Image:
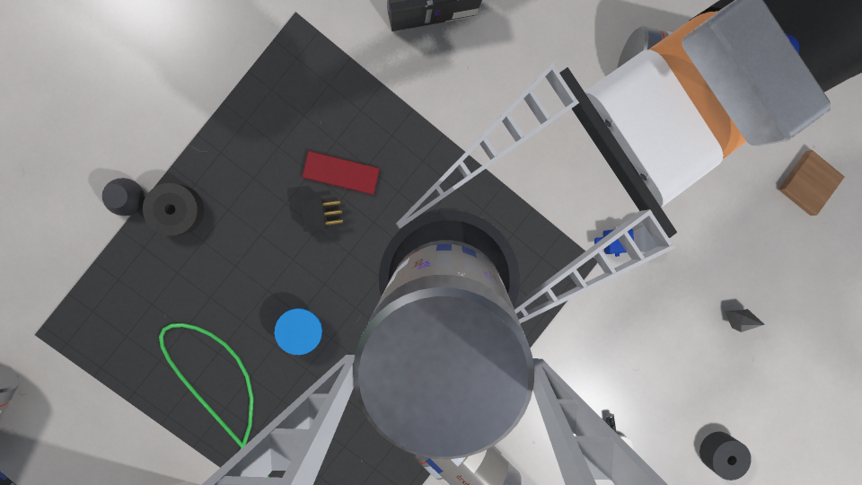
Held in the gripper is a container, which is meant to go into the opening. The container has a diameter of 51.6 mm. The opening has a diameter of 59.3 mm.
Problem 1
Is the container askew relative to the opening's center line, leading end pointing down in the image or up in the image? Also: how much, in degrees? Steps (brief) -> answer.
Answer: Leading end at (446, 295)
50 mm back along its center line: (444, 331)
If it were straight, that would be at (444, 323)
The difference has a component of 7.5 px down in the image
At about 2.73 px/mm, that's 7.5 / 2.73 = 2.7 mm
Its tail end leans asin(2.7 / 50) = 3° that way, so its leading end points up in the image
So: 3° up
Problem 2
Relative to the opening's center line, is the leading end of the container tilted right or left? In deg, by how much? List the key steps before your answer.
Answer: Leading end at (446, 295)
50 mm back along its center line: (444, 331)
If it were straight, that would be at (444, 323)
The difference has a component of 0.3 px right
At about 2.79 px/mm, that's 0.3 / 2.79 = 0.1 mm
Its tail end leans asin(0.1 / 50) = 0° that way
So: 0°
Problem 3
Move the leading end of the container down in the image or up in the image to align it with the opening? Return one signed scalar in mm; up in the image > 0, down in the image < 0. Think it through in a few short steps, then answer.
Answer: Leading end at (446, 295), opening at (448, 280)
Gap along the axis ≈ 17.5 mm
Pushed straight in, it lands at (446, 288)
Its miss has a component of 7.2 px down in the image
Scale that way ≈ 2.02 px/mm
Offset = 7.2 / 2.02 = 3.6 mm
So: +3.6
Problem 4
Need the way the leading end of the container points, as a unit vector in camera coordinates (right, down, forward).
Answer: [0.03, -0.16, 0.99]
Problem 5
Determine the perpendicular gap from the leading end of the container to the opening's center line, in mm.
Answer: 3.7
